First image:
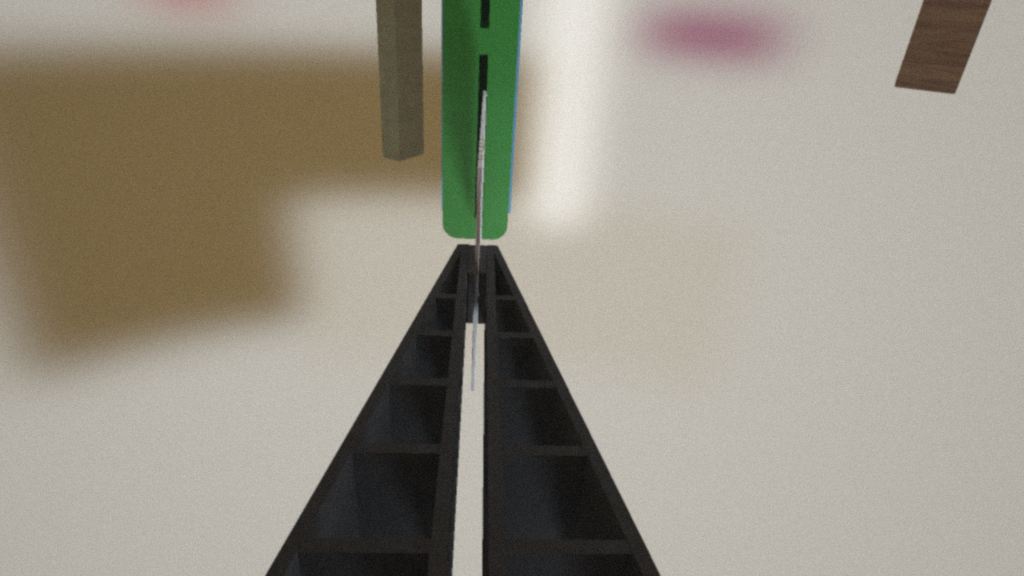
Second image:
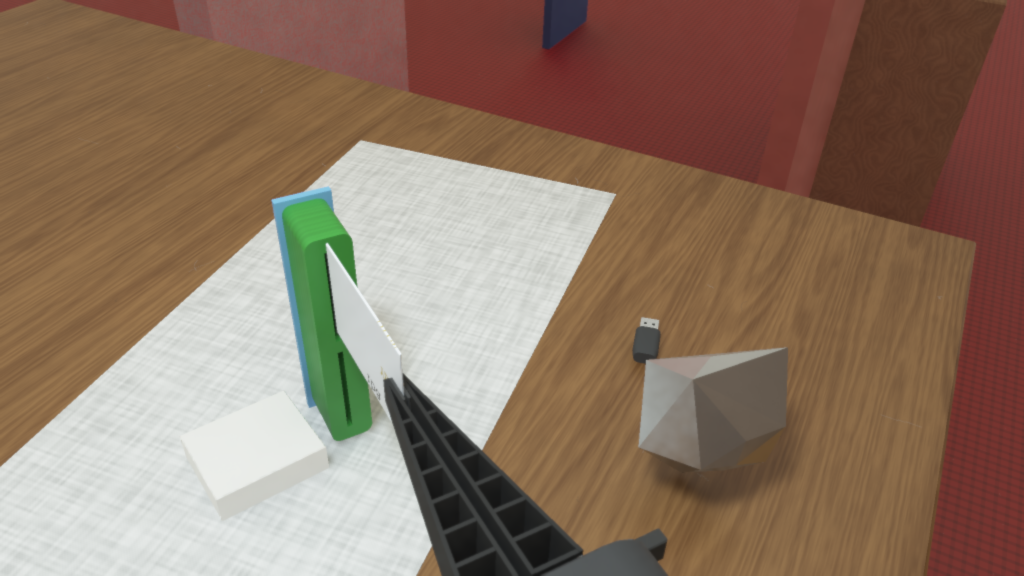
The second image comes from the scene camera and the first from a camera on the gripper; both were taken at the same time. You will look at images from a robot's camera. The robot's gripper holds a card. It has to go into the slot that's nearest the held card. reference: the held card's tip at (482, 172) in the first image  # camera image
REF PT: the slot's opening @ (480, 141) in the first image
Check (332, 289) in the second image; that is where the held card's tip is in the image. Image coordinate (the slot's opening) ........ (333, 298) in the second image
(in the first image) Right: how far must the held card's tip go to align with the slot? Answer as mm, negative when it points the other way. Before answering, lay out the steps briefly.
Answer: Tip at (482, 172), slot at (480, 141)
Gap along the axis ≈ 4.4 mm
Pushed straight in, it lands at (482, 168)
Its miss has a component of 2.4 px right
Scale that way ≈ 2.89 px/mm
Offset = 2.4 / 2.89 = 0.8 mm
Answer: -0.8

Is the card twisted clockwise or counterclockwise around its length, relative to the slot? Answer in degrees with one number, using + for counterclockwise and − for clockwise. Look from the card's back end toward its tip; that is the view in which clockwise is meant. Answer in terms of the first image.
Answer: 0

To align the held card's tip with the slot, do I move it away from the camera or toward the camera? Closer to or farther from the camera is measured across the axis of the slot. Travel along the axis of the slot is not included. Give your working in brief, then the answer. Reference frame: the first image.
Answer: The first image: tip at (482, 172), slot at (480, 141)
The second image: tip at (332, 289), slot at (333, 298)
Let g be the gap along the axis, d the offset away from the first image's camera, and s the offset to the right in the first image
s ≈ 0.8 mm
In the first image it looks 10.2 mm out along the axis: 0.24 g + 0.97 d - 0.01 s = 10.2
In the second image it looks -4.1 mm out along the axis: 0.65 g - 0.72 d - 0.24 s = -4.1
Solving: g = 4.4 mm, d = 9.4 mm
Answer: Toward

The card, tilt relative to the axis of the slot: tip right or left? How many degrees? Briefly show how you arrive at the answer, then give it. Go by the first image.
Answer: Tip at (482, 172)
50 mm back along its center line: (479, 227)
If it were straight, that would be at (480, 227)
The difference has a component of 1.3 px left
At about 3.73 px/mm, that's 1.3 / 3.73 = 0.3 mm
Its back end leans asin(0.3 / 50) = 0° that way
Answer: 0°
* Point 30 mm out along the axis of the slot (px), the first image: (479, 167)
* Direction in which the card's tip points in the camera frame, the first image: [-0.03, -0.47, 0.88]
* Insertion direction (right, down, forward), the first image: [-0.04, -0.47, 0.88]
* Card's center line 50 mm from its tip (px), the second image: (371, 350)
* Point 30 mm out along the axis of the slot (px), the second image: (354, 334)
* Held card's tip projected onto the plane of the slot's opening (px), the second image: (329, 284)
